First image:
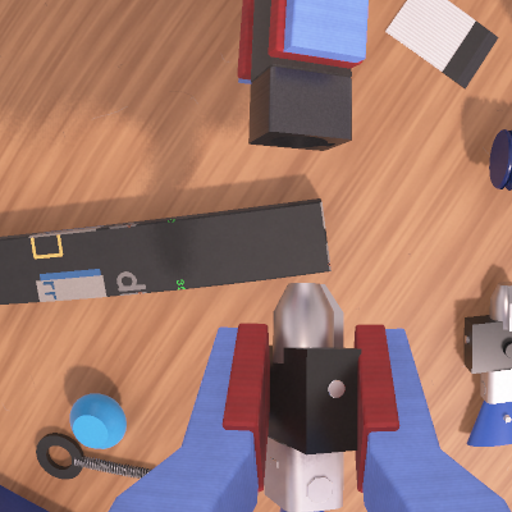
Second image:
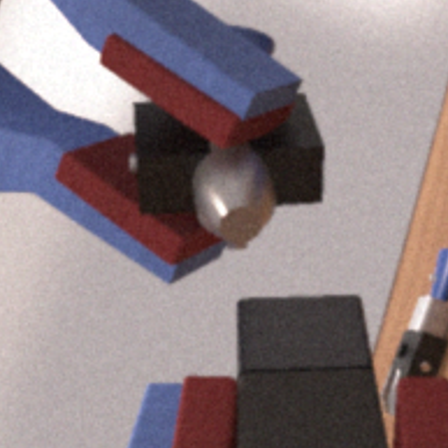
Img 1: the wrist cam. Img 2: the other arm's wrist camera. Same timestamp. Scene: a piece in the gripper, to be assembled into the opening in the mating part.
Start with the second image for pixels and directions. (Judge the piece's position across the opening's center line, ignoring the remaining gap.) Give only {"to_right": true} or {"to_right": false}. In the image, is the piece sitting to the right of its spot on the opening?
{"to_right": false}

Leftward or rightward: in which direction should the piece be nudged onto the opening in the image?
Rightward

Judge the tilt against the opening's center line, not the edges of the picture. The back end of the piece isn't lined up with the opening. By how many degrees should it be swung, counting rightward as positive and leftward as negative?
+6°

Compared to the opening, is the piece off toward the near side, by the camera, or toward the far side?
Toward the near side, 1.4 mm.

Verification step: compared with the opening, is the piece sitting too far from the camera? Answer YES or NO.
NO

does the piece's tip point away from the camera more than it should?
yes

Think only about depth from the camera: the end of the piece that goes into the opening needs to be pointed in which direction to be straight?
Toward the camera
